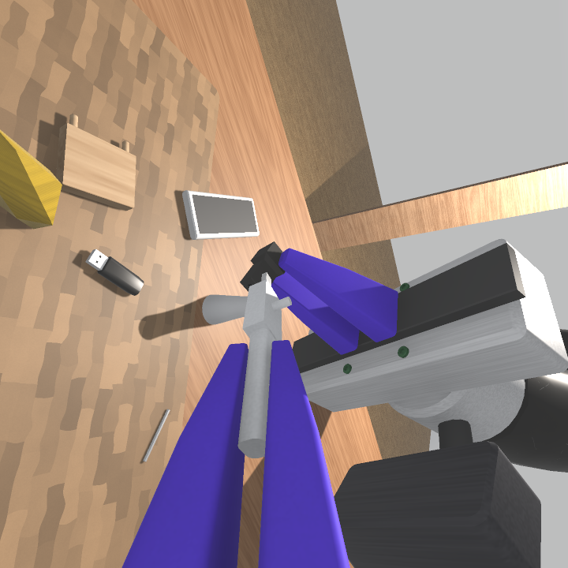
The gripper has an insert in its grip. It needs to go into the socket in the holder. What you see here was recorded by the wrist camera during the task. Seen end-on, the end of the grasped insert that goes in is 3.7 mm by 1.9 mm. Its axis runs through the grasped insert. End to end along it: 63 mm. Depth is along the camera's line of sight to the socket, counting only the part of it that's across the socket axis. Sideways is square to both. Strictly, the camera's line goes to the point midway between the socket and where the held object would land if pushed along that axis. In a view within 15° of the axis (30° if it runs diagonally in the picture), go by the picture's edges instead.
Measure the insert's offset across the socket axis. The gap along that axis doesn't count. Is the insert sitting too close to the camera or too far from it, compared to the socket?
Too close
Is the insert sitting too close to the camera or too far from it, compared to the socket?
Too close
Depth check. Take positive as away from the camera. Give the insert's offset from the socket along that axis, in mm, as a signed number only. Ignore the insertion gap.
-12.6
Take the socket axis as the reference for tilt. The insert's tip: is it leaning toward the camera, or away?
away
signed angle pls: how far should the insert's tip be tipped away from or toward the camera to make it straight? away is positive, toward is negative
-19°
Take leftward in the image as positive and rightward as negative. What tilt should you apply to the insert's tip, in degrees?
-16°
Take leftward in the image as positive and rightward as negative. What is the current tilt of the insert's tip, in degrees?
16°
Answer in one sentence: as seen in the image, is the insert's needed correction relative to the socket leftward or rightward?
Its needed correction is leftward.
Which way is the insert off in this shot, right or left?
It's off to the right.
